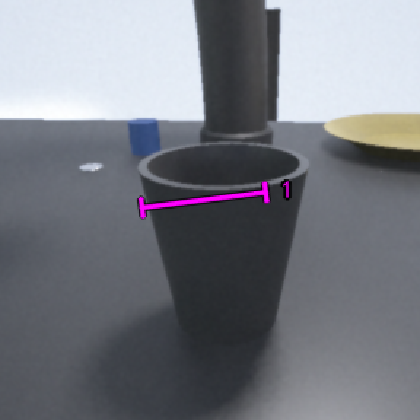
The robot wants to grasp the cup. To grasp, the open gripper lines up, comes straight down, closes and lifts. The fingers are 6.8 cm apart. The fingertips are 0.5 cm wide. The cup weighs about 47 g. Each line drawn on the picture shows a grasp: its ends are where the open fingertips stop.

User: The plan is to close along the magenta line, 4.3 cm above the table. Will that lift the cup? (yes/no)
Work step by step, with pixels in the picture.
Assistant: Open fingertips: [142, 207] and [265, 192]
Way in: clear.
Between the pads: nothing. They close 0.8 cm to the side of it.
Answer: no
